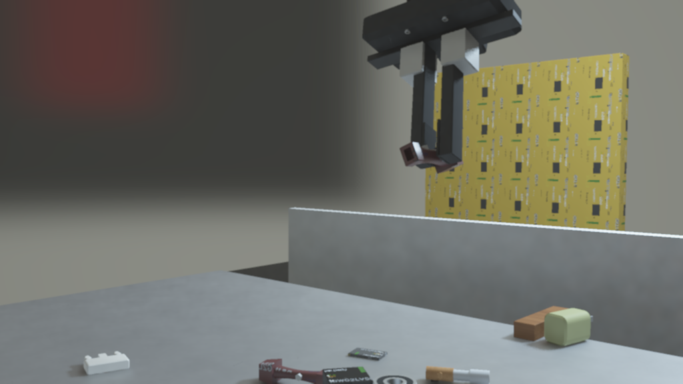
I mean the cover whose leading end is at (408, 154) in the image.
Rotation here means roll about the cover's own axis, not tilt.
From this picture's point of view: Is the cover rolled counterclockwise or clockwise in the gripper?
Counterclockwise
